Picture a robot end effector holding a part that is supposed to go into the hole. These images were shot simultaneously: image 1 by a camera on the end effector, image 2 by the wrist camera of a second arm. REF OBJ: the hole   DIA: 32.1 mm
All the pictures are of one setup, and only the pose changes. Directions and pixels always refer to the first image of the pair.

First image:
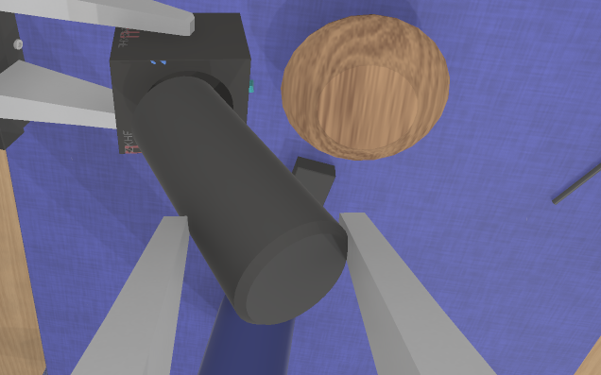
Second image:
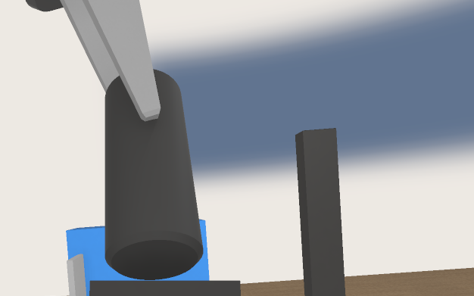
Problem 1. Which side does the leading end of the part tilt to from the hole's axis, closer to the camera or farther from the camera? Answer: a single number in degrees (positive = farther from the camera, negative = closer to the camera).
3

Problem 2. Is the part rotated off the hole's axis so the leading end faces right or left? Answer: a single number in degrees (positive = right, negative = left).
-21
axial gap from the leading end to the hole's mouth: 7.1 mm

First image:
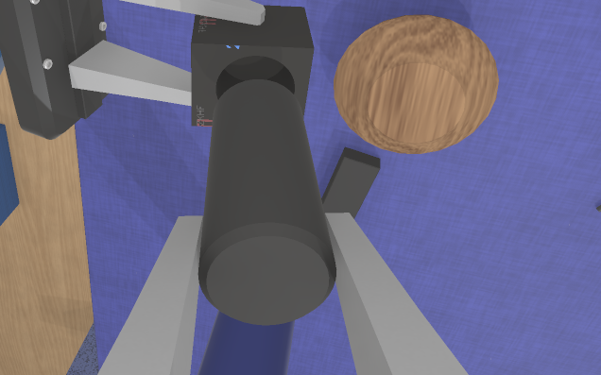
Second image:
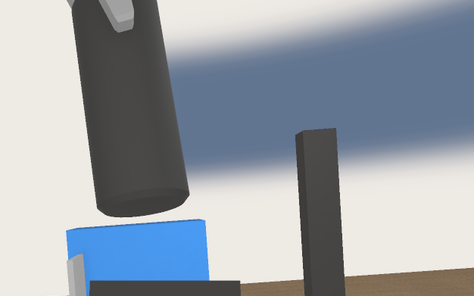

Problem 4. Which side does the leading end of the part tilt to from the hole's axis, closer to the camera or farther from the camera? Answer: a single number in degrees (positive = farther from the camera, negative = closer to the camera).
8
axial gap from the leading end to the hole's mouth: 26.0 mm

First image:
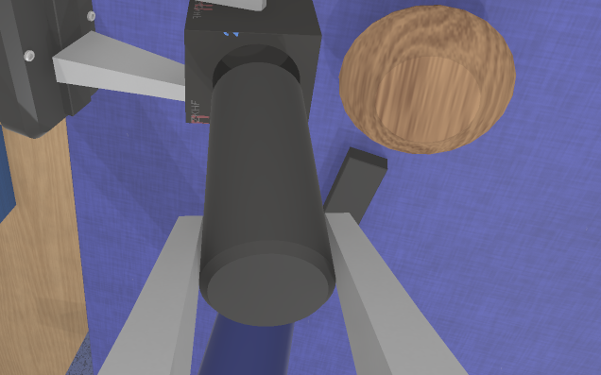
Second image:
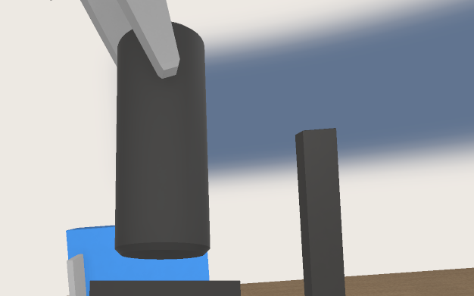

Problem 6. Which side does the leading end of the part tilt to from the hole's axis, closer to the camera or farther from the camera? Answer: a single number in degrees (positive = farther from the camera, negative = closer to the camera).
0

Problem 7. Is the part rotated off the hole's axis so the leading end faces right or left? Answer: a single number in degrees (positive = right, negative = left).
0
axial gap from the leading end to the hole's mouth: 9.8 mm
